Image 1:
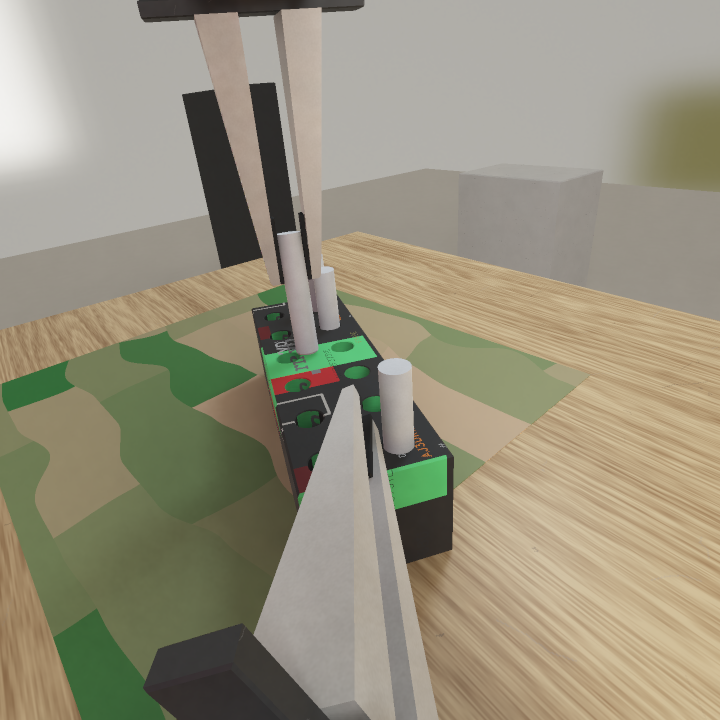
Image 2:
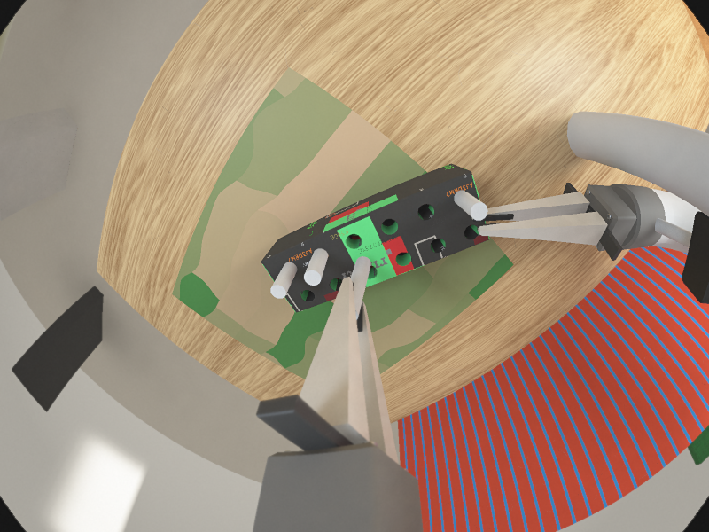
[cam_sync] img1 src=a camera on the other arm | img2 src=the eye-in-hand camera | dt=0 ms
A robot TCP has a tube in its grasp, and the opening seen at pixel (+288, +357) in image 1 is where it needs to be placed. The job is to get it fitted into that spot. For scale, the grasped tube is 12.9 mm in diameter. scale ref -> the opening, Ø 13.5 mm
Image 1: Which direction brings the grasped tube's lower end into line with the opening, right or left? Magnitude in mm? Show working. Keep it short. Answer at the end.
Tip at (307, 351), opening at (288, 357)
Gap along the axis ≈ 1.0 mm
Pushed straight in, it lands at (307, 352)
Its miss has a component of 20.2 px right
Scale that way ≈ 1.76 px/mm
Offset = 20.2 / 1.76 = 11.5 mm
Final answer: Left, 11.5 mm
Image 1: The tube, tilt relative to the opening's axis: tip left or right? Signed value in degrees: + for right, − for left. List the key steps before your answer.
Tip at (307, 351)
50 mm back along its center line: (293, 264)
If it were straight, that would be at (295, 267)
The difference has a component of 1.1 px left
At about 1.89 px/mm, that's 1.1 / 1.89 = 0.6 mm
Its back end leans asin(0.6 / 50) = 1° that way, so its tip points right
Final answer: 1
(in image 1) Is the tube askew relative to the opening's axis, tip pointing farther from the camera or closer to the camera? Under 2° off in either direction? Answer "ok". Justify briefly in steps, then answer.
Tip at (307, 351)
50 mm back along its center line: (293, 264)
If it were straight, that would be at (295, 267)
The difference has a component of 4.0 px farther from the camera
At about 0.57 px/mm, that's 4.0 / 0.57 = 7.0 mm
Its back end leans asin(7.0 / 50) = 8° that way, so its tip points closer to the camera
Final answer: Closer
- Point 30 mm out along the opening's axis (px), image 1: (279, 308)
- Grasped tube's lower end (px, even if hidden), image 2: (363, 262)
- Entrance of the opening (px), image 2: (369, 272)
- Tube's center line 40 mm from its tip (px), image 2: (355, 290)
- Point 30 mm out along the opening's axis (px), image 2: (369, 291)
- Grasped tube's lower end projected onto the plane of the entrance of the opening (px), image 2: (363, 261)
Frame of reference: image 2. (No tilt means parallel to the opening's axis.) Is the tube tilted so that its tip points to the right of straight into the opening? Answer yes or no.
yes
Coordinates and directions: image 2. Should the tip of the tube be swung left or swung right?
It should be swung left.
